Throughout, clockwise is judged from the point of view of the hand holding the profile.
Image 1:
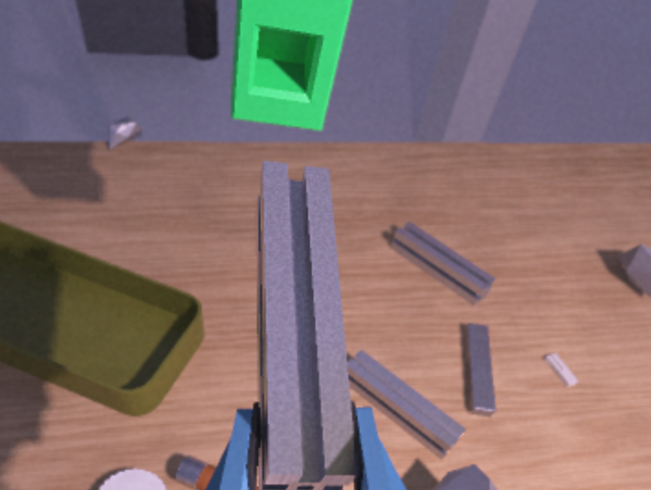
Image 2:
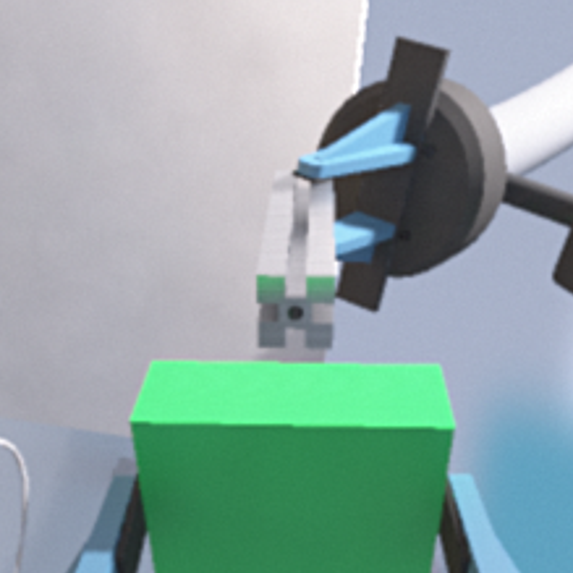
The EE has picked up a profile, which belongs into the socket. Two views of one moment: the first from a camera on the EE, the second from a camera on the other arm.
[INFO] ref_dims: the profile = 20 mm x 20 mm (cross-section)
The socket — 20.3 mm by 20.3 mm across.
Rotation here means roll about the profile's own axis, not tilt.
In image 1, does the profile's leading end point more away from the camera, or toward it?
away
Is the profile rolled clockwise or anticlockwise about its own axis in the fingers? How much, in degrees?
11° clockwise
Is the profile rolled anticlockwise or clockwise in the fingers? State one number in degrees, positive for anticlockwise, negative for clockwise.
-11
